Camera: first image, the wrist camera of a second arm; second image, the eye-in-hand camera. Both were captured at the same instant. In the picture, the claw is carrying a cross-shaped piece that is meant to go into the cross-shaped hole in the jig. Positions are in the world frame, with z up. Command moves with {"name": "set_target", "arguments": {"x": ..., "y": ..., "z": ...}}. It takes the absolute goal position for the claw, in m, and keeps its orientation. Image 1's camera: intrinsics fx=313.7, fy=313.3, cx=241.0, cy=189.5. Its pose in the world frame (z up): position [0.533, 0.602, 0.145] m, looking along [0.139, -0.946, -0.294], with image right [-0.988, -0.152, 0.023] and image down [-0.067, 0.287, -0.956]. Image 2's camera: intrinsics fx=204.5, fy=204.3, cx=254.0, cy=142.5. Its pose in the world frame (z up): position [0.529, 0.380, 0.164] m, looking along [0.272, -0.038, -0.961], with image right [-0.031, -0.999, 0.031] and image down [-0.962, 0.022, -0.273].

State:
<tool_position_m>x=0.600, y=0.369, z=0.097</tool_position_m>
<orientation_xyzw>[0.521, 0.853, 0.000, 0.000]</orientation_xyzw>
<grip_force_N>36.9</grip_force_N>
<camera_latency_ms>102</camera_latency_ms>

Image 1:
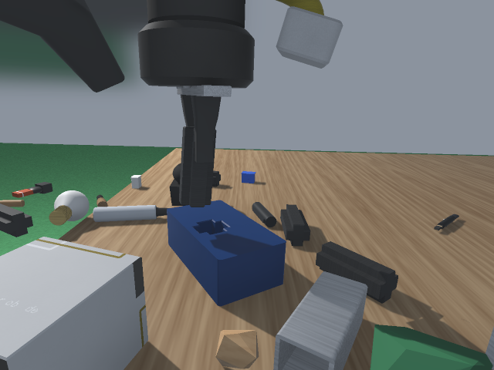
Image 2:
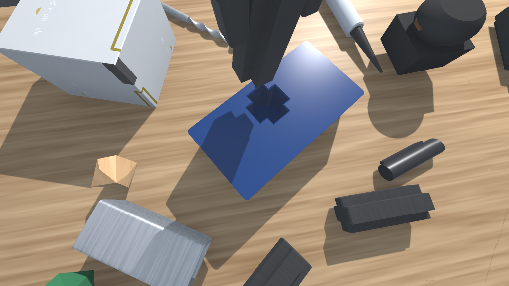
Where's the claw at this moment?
x=0.600, y=0.369, z=0.097
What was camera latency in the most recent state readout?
102 ms
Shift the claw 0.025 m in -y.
{"name": "set_target", "arguments": {"x": 0.600, "y": 0.344, "z": 0.097}}
